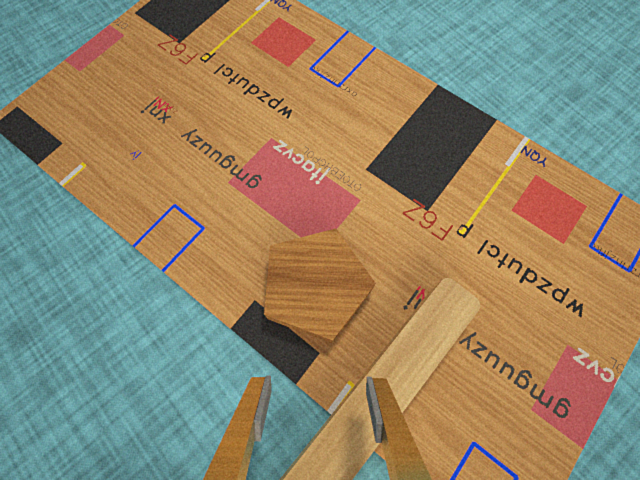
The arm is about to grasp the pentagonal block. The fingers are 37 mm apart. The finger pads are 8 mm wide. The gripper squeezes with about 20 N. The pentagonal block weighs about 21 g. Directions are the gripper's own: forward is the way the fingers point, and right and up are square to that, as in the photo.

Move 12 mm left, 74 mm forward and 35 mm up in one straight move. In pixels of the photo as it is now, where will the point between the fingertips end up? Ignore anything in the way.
[298, 255]

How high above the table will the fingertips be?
2 mm

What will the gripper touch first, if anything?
The pentagonal block

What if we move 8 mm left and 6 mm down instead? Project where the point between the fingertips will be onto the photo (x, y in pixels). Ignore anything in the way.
[297, 397]

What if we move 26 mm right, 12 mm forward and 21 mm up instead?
[381, 321]
